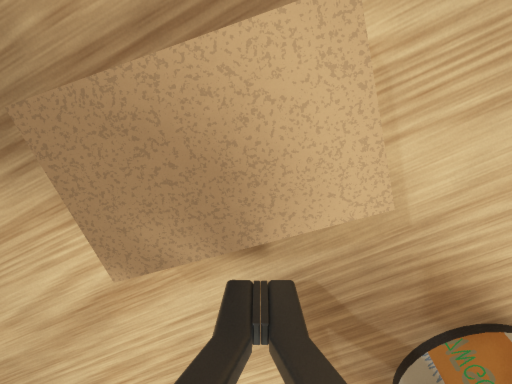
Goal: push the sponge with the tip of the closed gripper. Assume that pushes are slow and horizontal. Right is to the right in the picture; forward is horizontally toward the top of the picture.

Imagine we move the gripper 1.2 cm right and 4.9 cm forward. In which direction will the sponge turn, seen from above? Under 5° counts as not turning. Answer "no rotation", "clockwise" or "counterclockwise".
counterclockwise

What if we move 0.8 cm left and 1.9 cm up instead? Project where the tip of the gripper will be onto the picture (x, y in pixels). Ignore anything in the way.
[234, 332]

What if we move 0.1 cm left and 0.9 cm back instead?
[259, 308]
